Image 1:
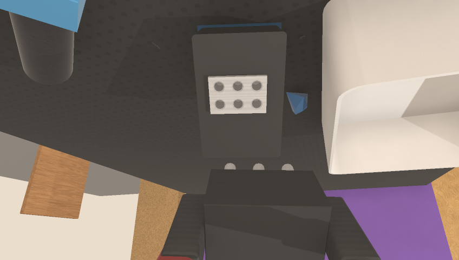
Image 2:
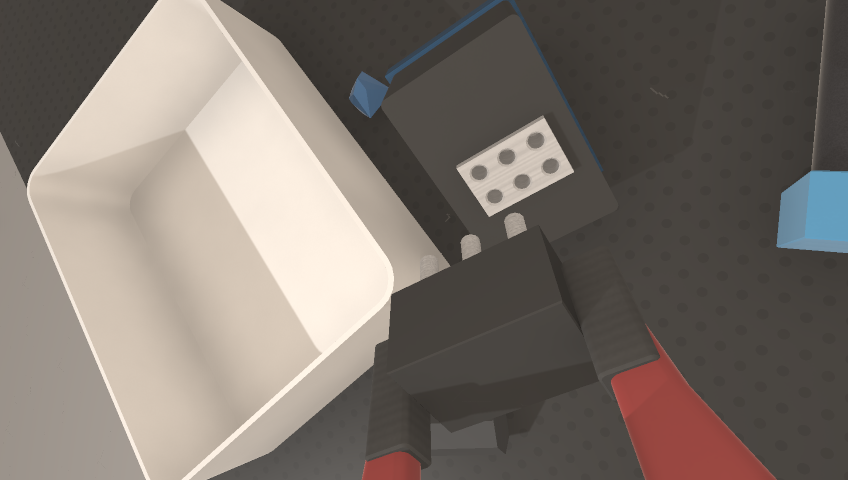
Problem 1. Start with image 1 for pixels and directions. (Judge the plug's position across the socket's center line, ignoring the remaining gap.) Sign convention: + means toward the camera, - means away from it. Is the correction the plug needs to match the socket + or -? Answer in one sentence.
The correction is +.
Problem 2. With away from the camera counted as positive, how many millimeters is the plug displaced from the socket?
14.6 mm
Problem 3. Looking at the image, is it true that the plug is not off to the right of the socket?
No
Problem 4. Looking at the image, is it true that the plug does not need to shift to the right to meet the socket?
Yes
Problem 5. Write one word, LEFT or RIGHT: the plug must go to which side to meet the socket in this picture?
LEFT
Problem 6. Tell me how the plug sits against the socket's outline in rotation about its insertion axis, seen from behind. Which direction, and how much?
Clockwise, 2 degrees
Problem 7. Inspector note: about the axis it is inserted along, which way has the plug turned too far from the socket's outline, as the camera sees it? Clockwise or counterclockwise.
clockwise
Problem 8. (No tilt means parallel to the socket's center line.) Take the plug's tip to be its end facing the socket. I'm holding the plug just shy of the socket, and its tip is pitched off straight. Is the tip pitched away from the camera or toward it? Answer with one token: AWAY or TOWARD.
AWAY
